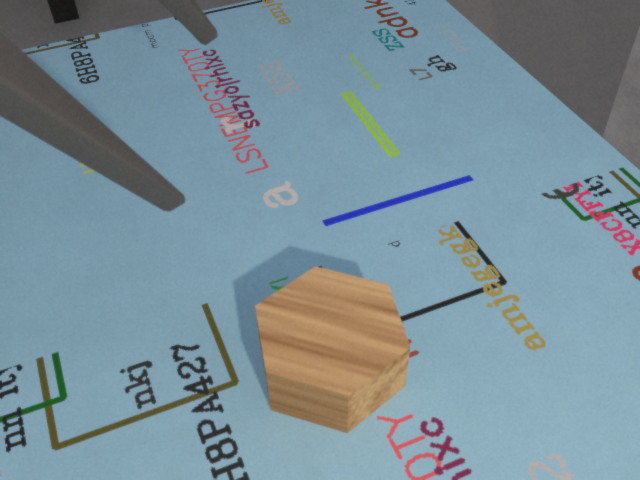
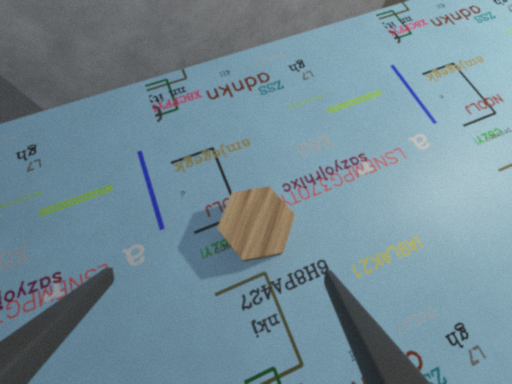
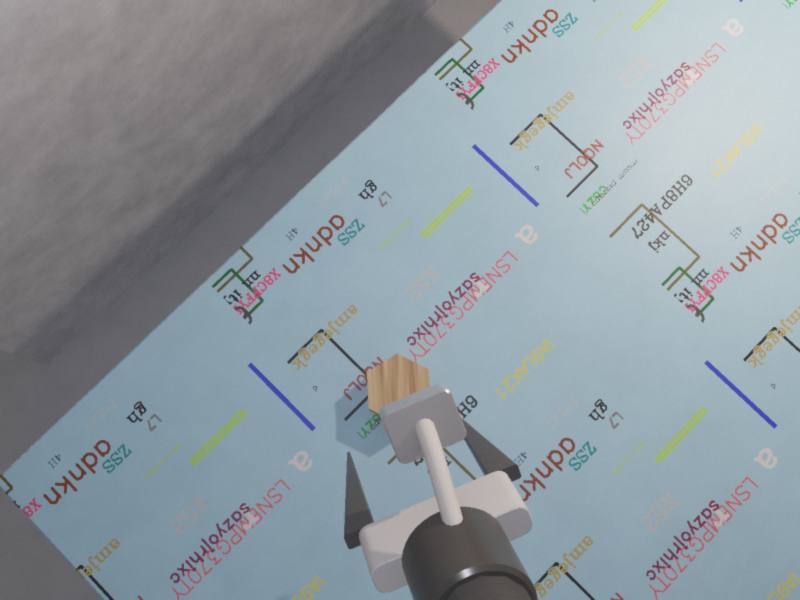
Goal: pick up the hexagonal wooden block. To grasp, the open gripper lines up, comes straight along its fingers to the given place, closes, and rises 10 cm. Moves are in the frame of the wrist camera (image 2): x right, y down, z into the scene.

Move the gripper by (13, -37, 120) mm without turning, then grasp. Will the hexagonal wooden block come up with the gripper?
No.

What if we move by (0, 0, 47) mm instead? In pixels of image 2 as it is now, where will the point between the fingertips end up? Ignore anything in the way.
(230, 249)

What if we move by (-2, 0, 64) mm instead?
(230, 243)

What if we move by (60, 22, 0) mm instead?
(358, 326)

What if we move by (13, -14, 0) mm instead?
(249, 241)

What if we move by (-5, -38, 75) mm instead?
(227, 189)

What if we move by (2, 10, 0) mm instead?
(224, 297)

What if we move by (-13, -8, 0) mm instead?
(190, 255)
